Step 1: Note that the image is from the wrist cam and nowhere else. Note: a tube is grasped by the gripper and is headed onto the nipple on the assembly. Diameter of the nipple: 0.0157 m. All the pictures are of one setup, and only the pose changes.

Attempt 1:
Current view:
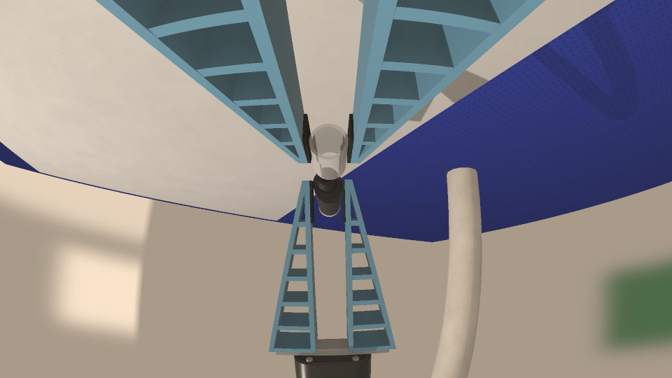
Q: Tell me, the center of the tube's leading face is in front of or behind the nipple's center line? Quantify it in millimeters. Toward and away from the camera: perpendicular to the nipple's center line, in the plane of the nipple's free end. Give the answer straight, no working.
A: 1 mm behind

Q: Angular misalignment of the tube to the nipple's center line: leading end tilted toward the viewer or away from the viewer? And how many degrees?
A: 0 degrees
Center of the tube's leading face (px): (329, 164)
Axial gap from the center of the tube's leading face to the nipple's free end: 19 mm

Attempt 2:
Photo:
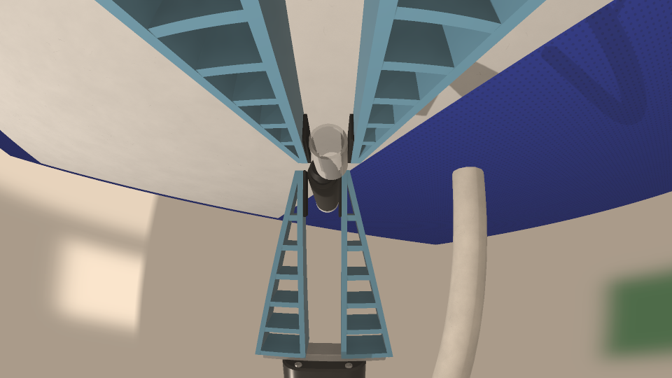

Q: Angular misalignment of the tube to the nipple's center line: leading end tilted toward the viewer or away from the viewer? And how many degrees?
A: 0 degrees
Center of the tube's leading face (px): (331, 164)
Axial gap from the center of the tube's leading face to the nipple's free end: 2 mm

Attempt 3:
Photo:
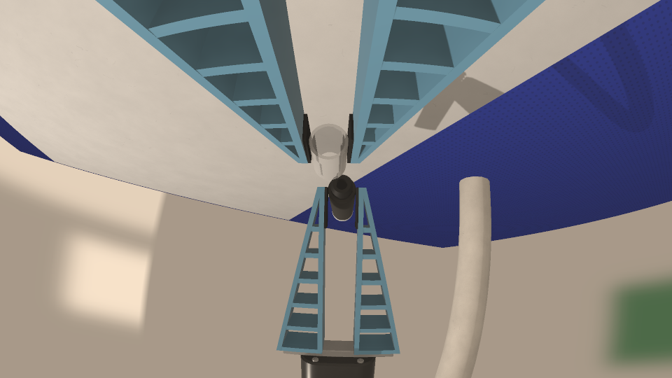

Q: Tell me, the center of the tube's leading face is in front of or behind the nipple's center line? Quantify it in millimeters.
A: 5 mm behind

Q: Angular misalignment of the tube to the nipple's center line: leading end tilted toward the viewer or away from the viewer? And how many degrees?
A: 0 degrees
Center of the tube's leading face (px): (329, 164)
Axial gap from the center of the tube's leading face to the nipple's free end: 26 mm

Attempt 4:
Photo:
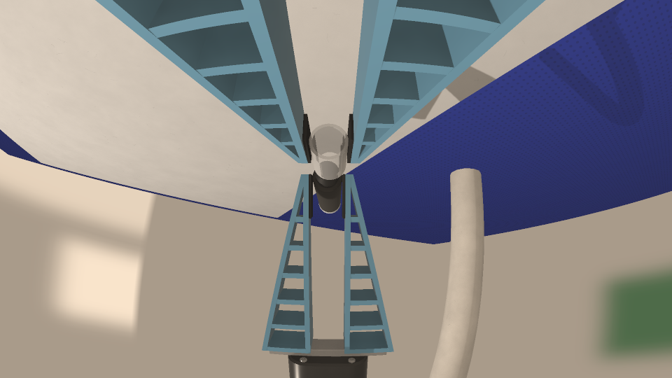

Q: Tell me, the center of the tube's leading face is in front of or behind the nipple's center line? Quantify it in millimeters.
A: 0 mm

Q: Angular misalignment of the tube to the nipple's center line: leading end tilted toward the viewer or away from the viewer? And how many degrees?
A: 0 degrees
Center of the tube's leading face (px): (329, 164)
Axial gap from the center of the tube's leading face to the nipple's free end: 11 mm

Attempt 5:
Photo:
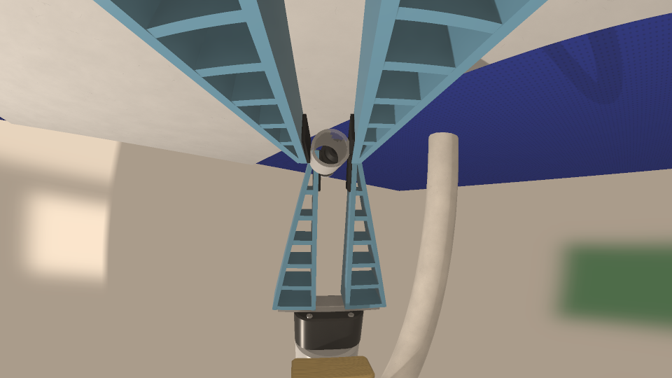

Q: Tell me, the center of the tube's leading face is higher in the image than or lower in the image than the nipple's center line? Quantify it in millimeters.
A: 11 mm lower

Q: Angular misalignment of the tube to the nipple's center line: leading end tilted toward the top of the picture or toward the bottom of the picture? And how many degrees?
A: 0 degrees
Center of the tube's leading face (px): (324, 158)

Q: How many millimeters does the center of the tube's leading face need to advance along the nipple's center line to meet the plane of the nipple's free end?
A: Hard to tell when looking along the axis: probably 15 to 36 mm. A side view would settle it.

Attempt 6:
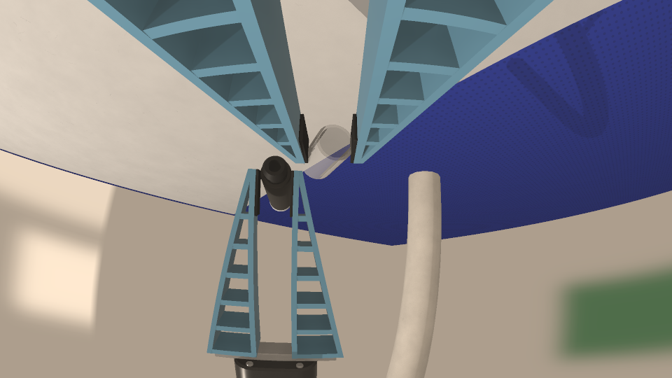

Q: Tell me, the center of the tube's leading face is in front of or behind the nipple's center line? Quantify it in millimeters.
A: 1 mm behind

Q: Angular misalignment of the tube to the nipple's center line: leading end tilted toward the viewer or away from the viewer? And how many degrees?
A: 0 degrees
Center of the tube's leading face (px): (316, 163)
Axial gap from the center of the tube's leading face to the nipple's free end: 4 mm

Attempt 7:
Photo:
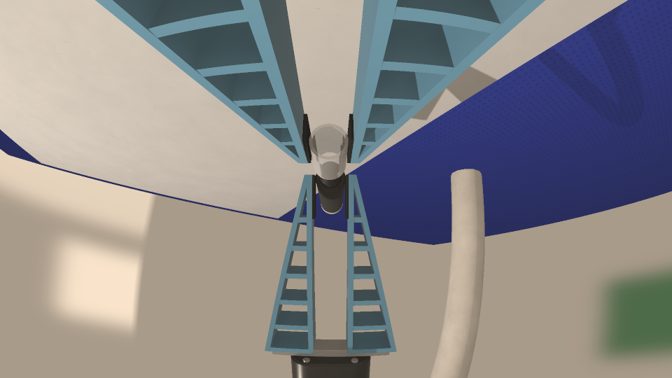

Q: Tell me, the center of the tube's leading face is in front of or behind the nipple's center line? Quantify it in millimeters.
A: 0 mm

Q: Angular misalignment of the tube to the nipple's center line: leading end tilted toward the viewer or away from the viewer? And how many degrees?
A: 0 degrees
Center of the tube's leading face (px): (329, 164)
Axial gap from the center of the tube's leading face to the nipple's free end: 12 mm
